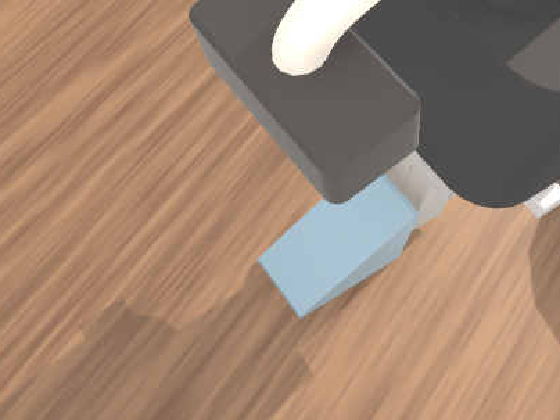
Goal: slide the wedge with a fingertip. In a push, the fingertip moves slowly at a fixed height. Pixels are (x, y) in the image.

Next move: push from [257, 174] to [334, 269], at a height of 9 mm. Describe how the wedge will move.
It slides, and turns counterclockwise by about 30° (seen from above).
